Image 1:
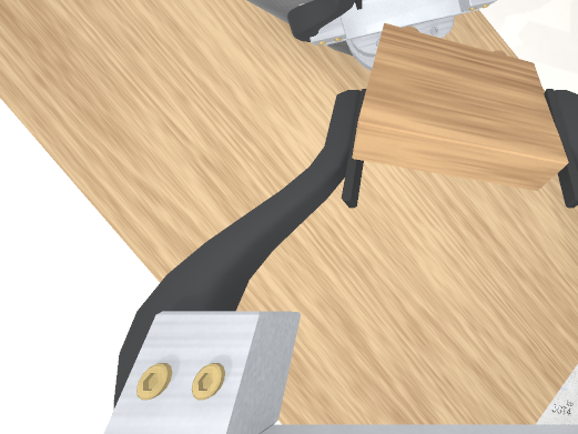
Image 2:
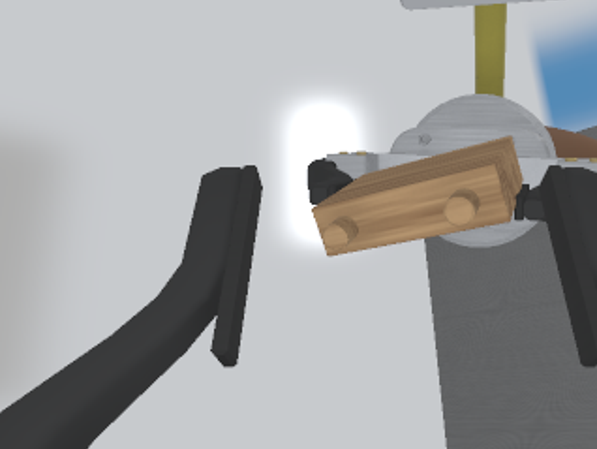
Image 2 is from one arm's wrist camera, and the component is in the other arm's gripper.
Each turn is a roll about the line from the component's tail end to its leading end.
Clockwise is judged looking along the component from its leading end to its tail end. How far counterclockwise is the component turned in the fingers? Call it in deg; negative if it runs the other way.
+17
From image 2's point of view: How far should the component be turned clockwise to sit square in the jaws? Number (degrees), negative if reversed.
+17
